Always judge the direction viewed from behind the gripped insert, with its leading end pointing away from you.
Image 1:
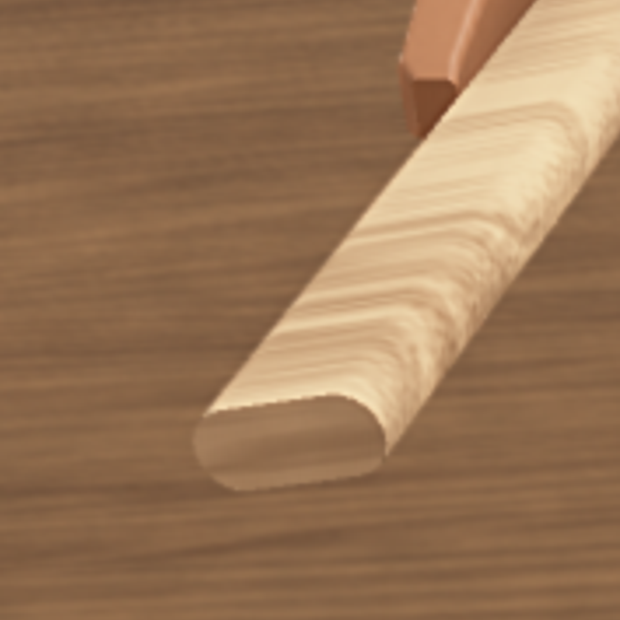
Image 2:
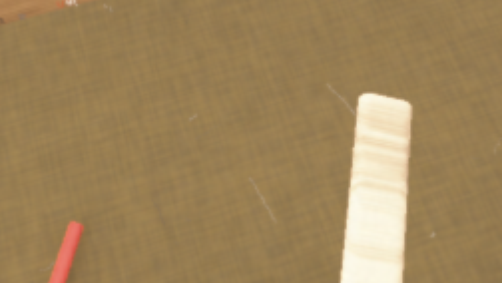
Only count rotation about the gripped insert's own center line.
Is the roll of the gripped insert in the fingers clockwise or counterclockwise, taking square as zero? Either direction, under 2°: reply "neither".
clockwise
